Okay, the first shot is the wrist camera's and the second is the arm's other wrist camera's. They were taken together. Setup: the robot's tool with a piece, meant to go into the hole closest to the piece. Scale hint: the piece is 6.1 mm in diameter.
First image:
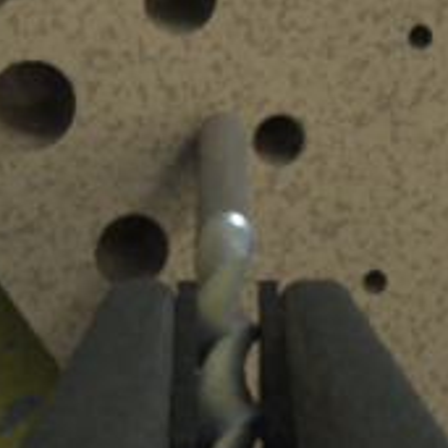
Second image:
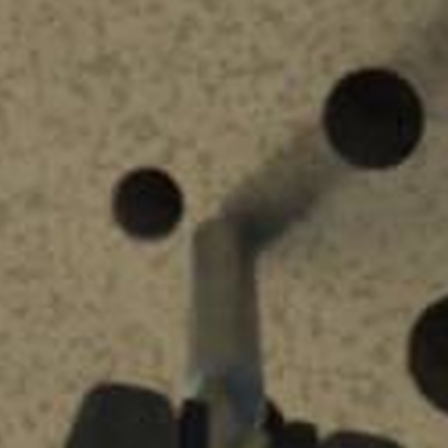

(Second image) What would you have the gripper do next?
Swing the piece's back end 10° to the left and 2° toward the top of the picture, pivoting on its leading end. Shift the piece 7.1 mm to the left and 3.3 mm toward the top of the picture. Then guide it straight in.
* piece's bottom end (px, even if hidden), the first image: (221, 134)
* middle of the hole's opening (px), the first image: (278, 142)
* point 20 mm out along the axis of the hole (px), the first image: (317, 194)
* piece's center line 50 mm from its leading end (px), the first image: (226, 296)
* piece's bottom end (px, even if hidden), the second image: (221, 247)
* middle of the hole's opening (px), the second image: (148, 203)
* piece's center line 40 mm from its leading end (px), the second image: (225, 422)
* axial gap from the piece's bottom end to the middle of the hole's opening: 1.5 mm
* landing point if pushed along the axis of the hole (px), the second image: (224, 243)
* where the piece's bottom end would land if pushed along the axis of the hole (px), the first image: (219, 131)
